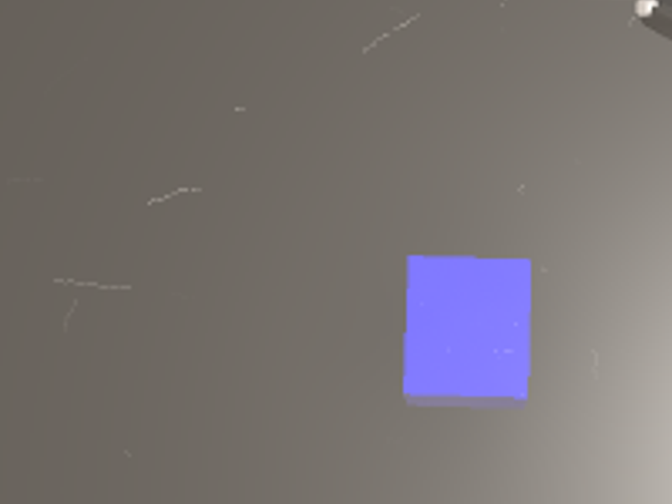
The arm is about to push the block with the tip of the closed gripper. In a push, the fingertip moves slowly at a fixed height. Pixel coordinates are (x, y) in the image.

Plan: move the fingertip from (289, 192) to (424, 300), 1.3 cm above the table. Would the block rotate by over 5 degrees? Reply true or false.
true
